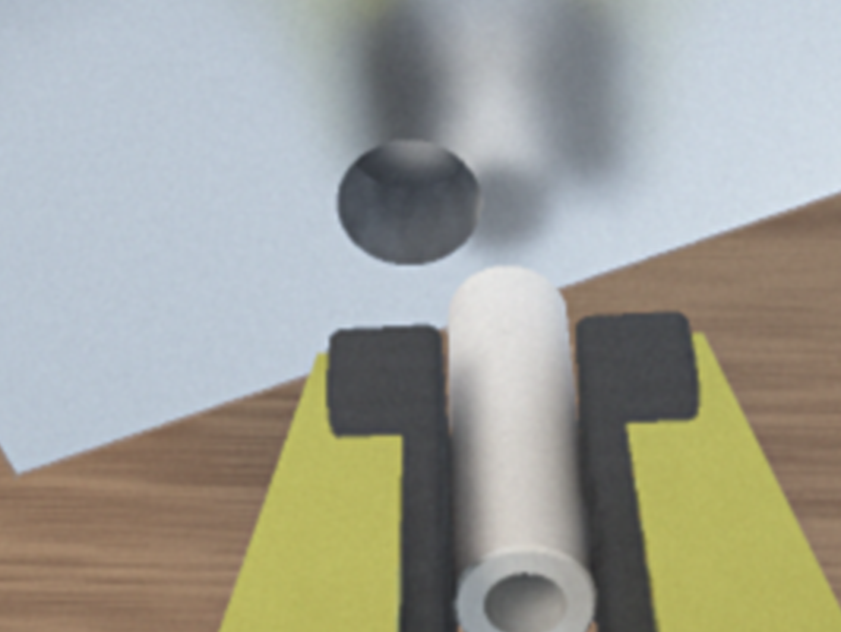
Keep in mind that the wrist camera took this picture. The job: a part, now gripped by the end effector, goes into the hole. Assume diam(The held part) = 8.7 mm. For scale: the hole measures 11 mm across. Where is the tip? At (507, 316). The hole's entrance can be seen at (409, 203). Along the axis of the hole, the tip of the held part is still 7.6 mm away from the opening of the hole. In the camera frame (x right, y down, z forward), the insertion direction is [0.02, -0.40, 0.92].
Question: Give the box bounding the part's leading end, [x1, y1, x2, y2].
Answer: [448, 266, 566, 365]
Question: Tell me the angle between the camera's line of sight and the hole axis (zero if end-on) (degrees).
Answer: 31
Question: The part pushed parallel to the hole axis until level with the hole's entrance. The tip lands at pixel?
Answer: (503, 260)
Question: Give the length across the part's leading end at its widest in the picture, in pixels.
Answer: 118
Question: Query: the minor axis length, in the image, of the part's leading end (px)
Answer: 99
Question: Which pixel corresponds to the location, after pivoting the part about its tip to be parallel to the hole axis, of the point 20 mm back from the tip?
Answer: (519, 493)
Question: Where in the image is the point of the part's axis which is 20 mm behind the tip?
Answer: (518, 493)
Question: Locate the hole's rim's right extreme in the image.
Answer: (481, 201)
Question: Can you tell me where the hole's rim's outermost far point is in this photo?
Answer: (411, 265)
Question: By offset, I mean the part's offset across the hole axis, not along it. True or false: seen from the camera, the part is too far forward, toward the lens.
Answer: False
